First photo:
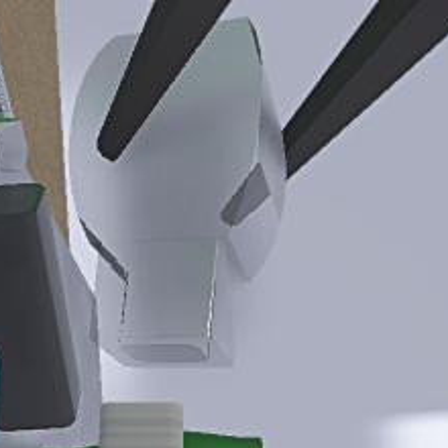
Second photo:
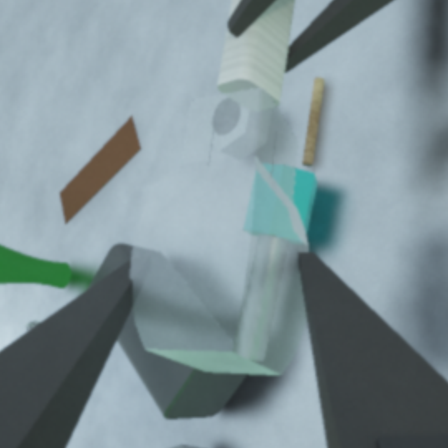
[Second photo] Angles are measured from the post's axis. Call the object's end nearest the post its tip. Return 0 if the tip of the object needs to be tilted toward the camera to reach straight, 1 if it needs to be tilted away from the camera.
0

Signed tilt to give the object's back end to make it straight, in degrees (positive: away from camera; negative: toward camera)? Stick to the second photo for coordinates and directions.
+9°

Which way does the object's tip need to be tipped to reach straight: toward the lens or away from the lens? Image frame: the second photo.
Toward the lens, by 9°.

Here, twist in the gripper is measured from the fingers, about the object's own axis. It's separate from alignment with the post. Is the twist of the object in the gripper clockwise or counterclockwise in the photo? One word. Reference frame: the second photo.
counterclockwise

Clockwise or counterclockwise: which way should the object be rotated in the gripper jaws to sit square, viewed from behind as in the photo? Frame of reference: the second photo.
Clockwise

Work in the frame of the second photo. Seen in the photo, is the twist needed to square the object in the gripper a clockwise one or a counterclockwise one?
It's a clockwise twist.

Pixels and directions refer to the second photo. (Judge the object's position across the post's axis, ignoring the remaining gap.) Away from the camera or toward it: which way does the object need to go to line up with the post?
away

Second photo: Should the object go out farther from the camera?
Yes

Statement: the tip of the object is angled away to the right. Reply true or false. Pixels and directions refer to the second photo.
false

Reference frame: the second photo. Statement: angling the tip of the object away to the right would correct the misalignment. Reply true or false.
true

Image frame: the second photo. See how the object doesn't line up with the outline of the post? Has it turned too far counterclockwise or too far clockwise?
clockwise

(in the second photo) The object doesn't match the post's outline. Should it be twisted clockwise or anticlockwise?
anticlockwise

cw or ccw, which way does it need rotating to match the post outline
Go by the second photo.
ccw
